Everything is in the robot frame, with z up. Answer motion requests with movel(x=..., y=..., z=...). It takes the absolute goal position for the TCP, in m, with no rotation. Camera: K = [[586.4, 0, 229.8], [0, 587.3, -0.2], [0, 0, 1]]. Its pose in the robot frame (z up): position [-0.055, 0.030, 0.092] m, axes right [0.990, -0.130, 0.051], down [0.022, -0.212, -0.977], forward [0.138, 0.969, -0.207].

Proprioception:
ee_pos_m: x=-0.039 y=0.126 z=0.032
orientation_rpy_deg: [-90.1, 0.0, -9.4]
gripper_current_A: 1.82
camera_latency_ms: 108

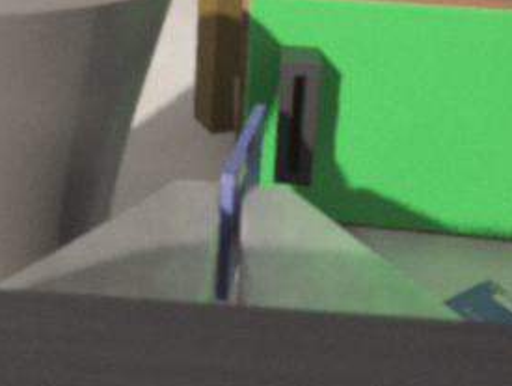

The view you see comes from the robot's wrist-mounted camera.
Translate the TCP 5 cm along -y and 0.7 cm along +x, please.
movel(x=-0.032, y=0.076, z=0.032)

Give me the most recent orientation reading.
[-90.1, 0.0, -9.4]

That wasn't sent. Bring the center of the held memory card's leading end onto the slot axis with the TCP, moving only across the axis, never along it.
movel(x=-0.031, y=0.124, z=0.035)
